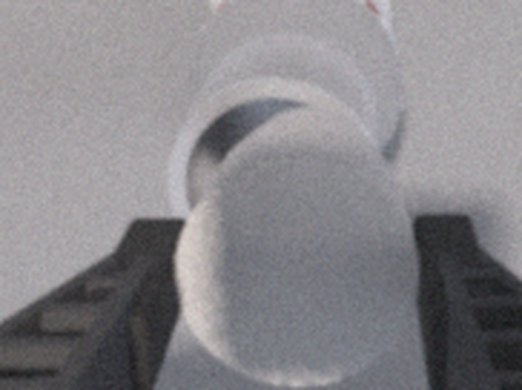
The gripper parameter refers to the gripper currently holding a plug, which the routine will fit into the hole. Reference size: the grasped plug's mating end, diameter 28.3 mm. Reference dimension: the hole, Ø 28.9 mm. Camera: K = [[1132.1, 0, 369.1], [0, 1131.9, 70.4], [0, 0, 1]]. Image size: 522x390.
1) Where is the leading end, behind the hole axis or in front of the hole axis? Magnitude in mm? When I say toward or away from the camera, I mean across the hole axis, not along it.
In front, 3.9 mm
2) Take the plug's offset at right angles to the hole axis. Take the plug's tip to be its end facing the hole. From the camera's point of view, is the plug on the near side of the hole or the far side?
The near side.
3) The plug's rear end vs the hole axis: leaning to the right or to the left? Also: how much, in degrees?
Left, 0.2 deg
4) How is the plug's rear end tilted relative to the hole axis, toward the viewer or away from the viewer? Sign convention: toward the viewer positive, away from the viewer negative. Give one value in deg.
-0.5
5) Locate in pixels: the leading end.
(310, 173)
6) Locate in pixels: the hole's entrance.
(273, 183)
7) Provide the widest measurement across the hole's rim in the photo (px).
176 px
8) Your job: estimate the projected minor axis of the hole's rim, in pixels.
168 px
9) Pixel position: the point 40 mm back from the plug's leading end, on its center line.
(298, 266)
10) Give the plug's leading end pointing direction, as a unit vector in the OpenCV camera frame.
[-0.01, -0.20, 0.98]
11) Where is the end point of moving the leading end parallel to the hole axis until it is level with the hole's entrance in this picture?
(311, 166)
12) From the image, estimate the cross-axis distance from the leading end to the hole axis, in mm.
6.9 mm
